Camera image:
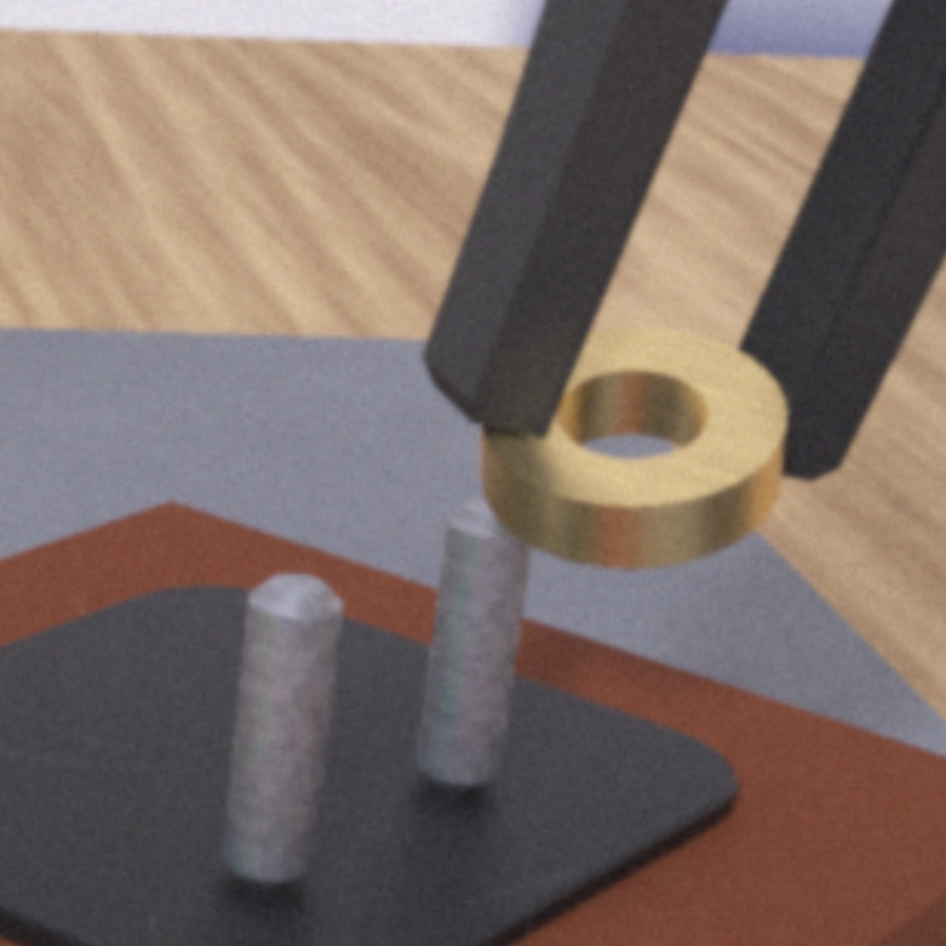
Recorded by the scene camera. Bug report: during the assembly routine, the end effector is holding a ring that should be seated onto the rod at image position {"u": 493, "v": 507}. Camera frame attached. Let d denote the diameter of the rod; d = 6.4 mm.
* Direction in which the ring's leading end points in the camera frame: [0.10, 0.70, 0.71]
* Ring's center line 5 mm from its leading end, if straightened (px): (641, 410)
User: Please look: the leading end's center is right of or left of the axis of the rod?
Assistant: Right
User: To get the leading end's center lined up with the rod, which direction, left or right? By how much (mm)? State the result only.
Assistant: 9 mm left
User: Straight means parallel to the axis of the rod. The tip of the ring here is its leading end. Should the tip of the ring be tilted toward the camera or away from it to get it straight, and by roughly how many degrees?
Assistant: Toward the camera, 19.8°
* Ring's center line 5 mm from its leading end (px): (632, 420)
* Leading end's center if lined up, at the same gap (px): (503, 436)
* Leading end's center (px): (630, 478)
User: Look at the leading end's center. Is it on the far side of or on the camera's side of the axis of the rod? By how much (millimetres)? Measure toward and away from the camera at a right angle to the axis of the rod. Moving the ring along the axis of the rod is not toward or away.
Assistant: 6 mm to the camera's side
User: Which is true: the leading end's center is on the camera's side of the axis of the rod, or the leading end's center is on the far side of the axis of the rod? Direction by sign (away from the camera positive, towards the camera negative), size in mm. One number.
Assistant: -6
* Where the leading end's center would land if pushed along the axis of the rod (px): (618, 551)
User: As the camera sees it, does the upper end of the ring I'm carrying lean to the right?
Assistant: No
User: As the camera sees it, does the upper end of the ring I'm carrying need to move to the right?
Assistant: Yes
